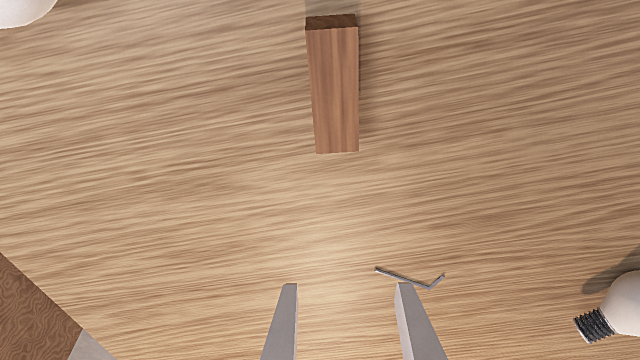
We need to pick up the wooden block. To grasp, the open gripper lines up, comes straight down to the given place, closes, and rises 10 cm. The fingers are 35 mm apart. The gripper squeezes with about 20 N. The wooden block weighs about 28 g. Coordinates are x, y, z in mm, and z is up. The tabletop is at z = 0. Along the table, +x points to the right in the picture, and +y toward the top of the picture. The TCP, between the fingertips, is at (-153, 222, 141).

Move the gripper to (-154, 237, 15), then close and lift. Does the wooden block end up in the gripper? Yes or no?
Yes
